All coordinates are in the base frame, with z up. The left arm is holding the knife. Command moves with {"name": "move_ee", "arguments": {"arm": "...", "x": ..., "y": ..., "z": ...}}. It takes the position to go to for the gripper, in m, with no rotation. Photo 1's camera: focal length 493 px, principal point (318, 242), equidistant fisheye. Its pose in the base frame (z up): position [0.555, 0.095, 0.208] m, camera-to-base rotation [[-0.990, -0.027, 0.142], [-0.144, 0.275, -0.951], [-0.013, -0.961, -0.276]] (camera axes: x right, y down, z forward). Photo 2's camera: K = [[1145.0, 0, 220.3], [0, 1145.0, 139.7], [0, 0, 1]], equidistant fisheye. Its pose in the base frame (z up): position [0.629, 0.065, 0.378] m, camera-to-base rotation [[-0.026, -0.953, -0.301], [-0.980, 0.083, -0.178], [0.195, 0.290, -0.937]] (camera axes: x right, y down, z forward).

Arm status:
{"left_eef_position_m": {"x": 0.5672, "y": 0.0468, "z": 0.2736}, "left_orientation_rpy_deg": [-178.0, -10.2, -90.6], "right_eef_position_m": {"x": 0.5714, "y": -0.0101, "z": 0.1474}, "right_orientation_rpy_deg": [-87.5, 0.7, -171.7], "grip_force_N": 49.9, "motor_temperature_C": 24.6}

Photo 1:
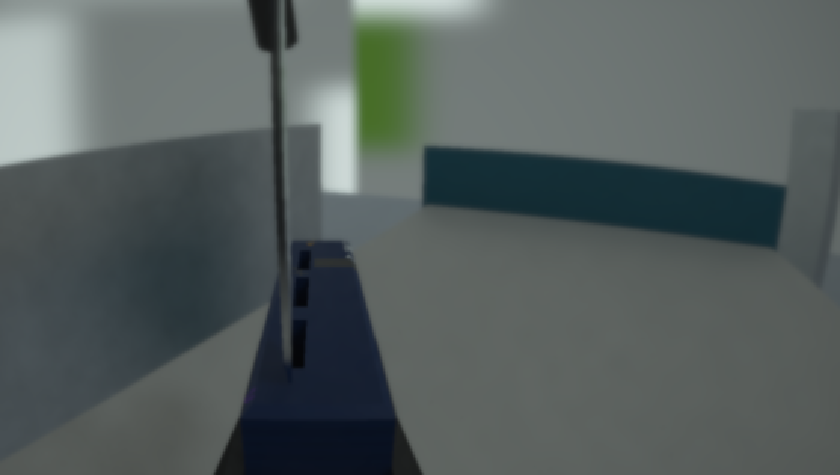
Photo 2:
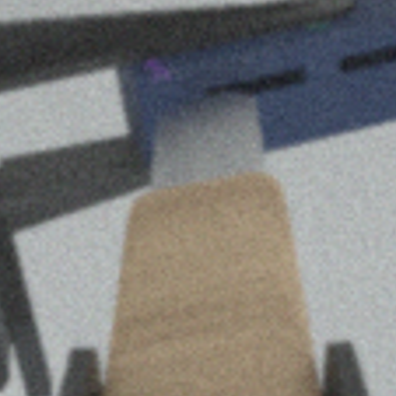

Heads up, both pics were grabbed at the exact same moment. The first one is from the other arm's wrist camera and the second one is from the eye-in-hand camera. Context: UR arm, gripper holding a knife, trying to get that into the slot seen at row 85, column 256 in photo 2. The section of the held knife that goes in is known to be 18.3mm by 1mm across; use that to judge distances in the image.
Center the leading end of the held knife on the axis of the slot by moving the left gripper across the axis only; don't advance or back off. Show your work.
Now at {"x": 0.5672, "y": 0.0468, "z": 0.2736}
Move by {"x": 0.0010, "y": -0.0104, "z": -0.0005}
x: 0.5672 + 0.0010 = 0.5682
y: 0.0468 - 0.0104 = 0.0364
z: 0.2736 - 0.0005 = 0.2731
=> {"name": "move_ee", "arguments": {"arm": "left", "x": 0.5682, "y": 0.0364, "z": 0.2731}}
